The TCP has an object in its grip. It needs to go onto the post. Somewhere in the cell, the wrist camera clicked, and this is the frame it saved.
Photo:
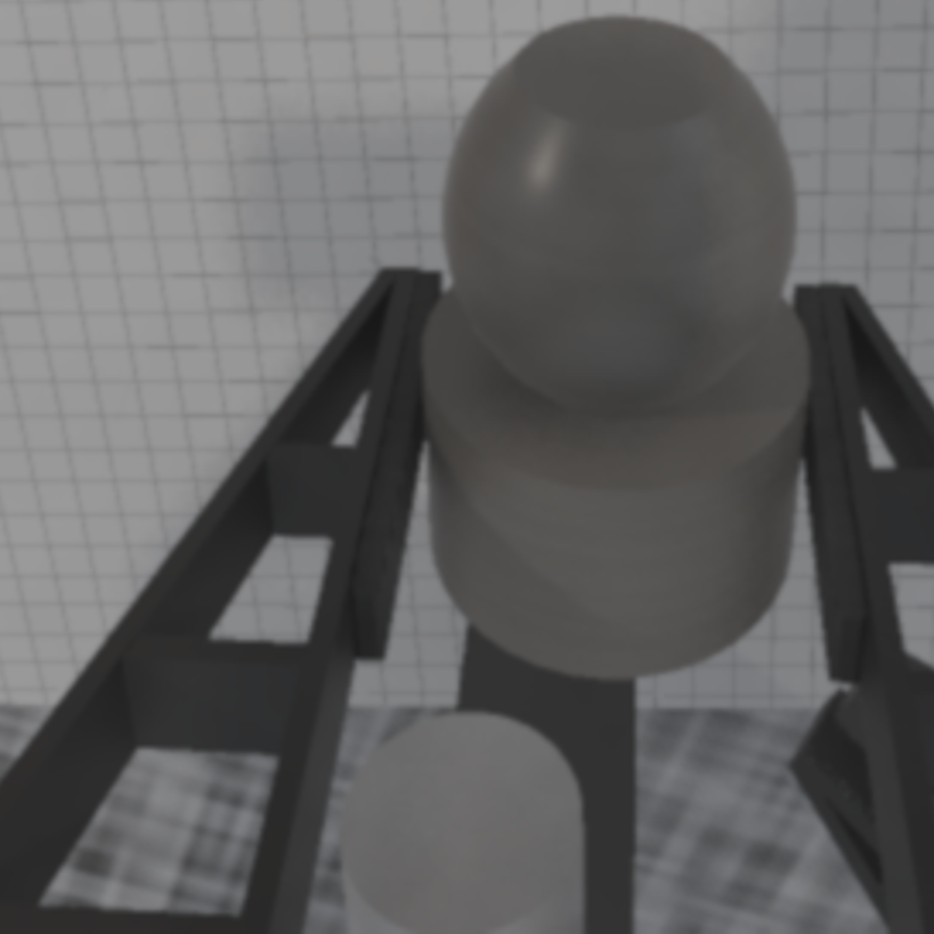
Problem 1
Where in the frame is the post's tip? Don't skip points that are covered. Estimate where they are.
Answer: (461, 817)
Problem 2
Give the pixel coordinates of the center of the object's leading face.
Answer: (610, 522)
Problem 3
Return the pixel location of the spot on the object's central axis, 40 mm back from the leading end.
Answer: (620, 163)
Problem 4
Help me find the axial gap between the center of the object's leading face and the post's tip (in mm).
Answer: 31.2 mm
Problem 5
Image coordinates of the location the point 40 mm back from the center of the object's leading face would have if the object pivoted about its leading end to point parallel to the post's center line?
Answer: (610, 151)
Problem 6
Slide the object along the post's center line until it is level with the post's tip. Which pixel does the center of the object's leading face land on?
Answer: (610, 761)
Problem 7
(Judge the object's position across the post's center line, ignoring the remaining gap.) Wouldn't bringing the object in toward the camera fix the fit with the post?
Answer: Yes
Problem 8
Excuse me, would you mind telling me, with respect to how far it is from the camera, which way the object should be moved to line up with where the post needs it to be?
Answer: Nearer the camera
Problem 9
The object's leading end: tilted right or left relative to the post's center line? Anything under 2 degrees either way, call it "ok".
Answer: ok
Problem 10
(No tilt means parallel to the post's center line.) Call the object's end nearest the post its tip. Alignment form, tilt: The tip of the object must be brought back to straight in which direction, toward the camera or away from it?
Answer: The tip must be brought back 3° toward the camera.
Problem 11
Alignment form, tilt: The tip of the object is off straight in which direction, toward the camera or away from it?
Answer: The tip is off straight by 3° away from the camera.
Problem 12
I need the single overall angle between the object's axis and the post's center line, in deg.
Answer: 3 degrees
